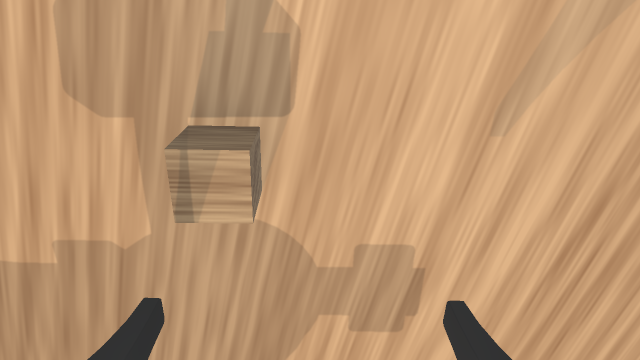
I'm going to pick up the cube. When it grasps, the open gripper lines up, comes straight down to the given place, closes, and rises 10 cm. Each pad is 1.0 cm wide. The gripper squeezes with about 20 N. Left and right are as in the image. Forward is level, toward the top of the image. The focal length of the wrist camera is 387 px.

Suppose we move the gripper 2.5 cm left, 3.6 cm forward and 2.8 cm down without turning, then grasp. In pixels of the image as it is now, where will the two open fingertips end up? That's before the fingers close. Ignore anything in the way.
(94, 156) and (353, 161)

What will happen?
It's held firmly, and lifts cleanly.
